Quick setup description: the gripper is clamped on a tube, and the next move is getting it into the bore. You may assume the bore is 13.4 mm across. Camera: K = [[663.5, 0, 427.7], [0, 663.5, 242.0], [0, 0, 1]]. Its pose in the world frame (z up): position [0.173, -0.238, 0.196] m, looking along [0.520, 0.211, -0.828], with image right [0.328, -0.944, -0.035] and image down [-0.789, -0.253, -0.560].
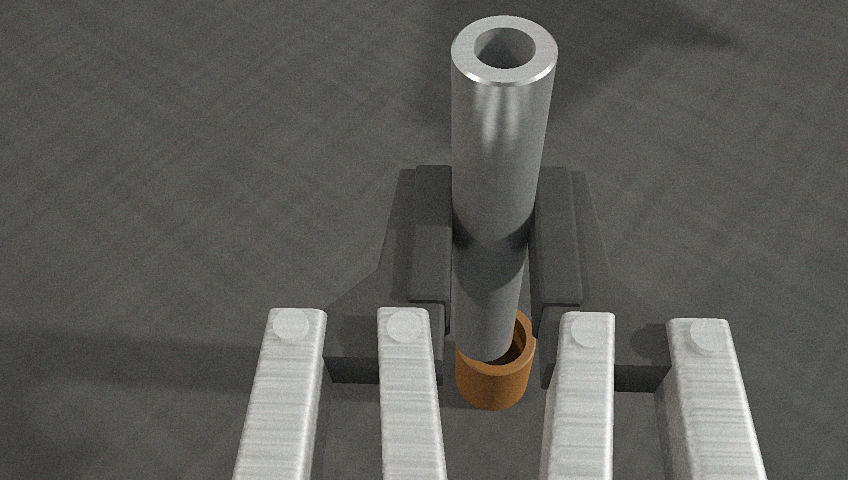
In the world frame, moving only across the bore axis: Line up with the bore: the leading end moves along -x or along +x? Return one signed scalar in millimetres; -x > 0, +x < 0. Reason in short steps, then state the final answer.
Move right ≈ 2.8 mm, along [0.20, -0.98, 0.00]
Move farther from the camera ≈ 3.0 mm, along [0.98, 0.20, 0.00]
x: 2.8 × 0.2 + 3.0 × 0.98 = 3.5 mm
Answer: -3.5
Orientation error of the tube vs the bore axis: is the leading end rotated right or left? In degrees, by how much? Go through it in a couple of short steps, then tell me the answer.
Leading end at x=482, y=334
50 mm back along its center line: x=494, y=183
If it were straight, that would be at x=494, y=183
The difference has a component of 0.0 px left
At about 6.8 px/mm, that's 0.0 / 6.8 = 0.0 mm
Its top leans asin(0.0 / 50) = 0° that way
Answer: 0 deg
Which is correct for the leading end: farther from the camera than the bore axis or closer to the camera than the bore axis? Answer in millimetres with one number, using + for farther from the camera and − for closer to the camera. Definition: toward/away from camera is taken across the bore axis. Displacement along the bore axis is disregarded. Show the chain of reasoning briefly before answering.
Leading end at x=482, y=334, bore at x=495, y=337
Gap along the axis ≈ 7.0 mm
Pushed straight in, it lands at x=481, y=348
Its miss has a component of 12.4 px closer to the camera
Scale that way ≈ 4.14 px/mm
Offset = 12.4 / 4.14 = 3.0 mm
Answer: -3.0
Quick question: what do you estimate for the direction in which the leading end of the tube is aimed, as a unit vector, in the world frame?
[0.00, 0.00, -1.00]
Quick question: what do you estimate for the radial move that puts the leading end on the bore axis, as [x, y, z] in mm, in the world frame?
[3.5, -2.2, 0.0]
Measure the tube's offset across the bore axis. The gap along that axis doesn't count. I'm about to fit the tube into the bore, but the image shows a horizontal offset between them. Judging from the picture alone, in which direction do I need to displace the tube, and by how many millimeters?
Right, 2.8 mm.
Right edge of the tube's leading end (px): x=512, y=337
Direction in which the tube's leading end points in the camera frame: [0.03, 0.56, 0.83]
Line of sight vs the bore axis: 26 deg
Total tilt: 0 deg
